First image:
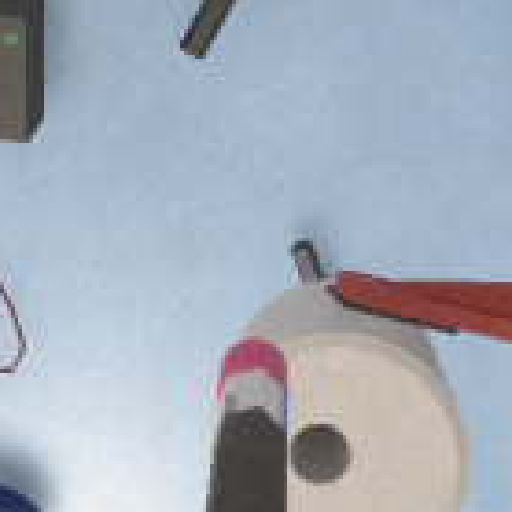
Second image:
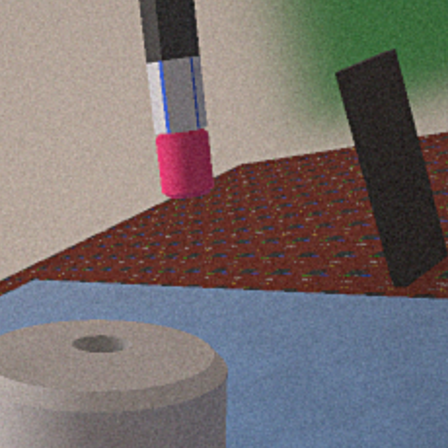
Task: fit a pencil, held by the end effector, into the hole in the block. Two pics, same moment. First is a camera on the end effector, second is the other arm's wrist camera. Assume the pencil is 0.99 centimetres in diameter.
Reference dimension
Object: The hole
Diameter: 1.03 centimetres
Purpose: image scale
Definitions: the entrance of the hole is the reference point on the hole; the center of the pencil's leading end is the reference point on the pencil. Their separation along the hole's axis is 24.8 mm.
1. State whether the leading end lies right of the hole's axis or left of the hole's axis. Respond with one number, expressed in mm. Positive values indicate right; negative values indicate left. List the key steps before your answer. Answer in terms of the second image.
Leading end at (188, 194), hole at (101, 343)
Gap along the axis ≈ 24.8 mm
Pushed straight in, it lands at (186, 321)
Its miss has a component of 84.1 px right
Scale that way ≈ 5.45 px/mm
Offset = 84.1 / 5.45 = 15.4 mm
Final answer: +15.4
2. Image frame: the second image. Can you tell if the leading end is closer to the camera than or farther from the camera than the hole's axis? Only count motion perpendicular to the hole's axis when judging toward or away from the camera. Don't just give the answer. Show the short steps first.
The second image: leading end at (188, 194), hole at (101, 343)
The first image: leading end at (254, 368), hole at (319, 454)
Let g be the gap along the axis, d the offset away from the second image's camera, and s the offset to the right in the second image
s ≈ 15.4 mm
In the second image it looks 28.0 mm out along the axis: 0.96 g + 0.29 d - 0.02 s = 28.0
In the first image it looks -9.5 mm across the axis (right is positive): -0.94 d + 0.35 s = -9.5
Solving: g = 24.7 mm, d = 15.8 mm
Final answer: farther
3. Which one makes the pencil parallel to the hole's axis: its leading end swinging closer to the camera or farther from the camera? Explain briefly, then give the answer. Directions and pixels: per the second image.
If it were straight, the pencil would be seen about 85° from end-on
It's seen about 81° from end-on
Its rear end leans 85 - 81 = 4° closer to the camera, so its leading end points farther from the camera
Final answer: closer
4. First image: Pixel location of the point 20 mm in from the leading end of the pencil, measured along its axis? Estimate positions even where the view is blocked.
(251, 424)
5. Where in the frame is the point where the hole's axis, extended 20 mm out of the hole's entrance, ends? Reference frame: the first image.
(320, 492)
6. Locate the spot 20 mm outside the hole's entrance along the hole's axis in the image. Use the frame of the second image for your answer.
(101, 229)
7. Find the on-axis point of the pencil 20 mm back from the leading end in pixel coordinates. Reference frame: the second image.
(176, 87)
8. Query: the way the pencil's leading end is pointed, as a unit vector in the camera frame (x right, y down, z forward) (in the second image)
[0.14, 0.97, 0.20]
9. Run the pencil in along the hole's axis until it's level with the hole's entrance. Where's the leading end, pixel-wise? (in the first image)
(261, 334)
